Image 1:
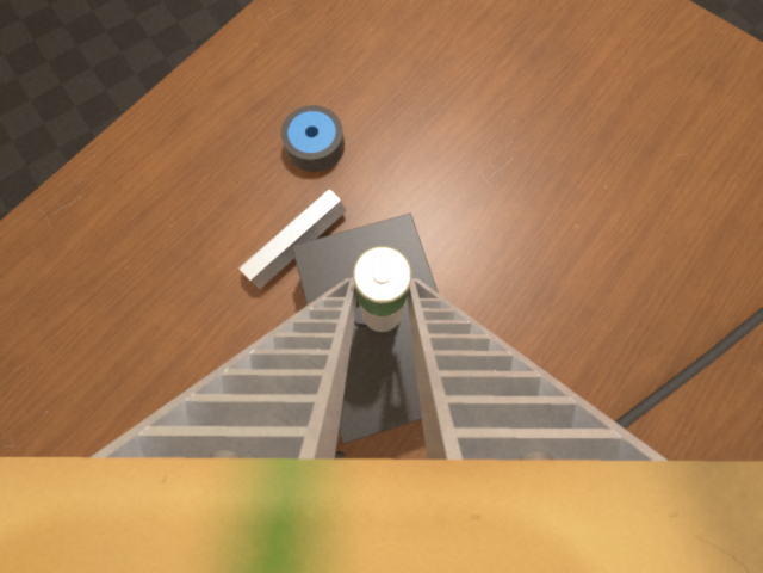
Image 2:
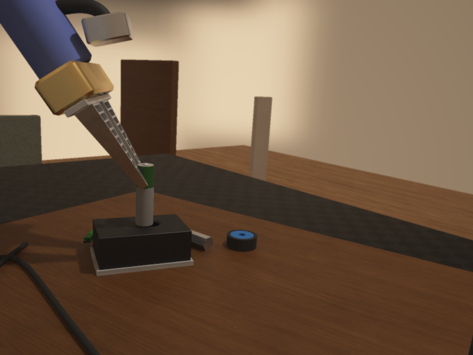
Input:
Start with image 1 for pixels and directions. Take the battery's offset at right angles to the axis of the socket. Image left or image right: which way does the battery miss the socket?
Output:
Image right

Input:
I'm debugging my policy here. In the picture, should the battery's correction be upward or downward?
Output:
Upward

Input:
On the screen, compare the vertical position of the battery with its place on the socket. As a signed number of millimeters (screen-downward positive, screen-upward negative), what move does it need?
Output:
-5.3 mm

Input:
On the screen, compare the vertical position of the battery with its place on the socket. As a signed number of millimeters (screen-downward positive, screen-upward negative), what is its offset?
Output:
+5.3 mm
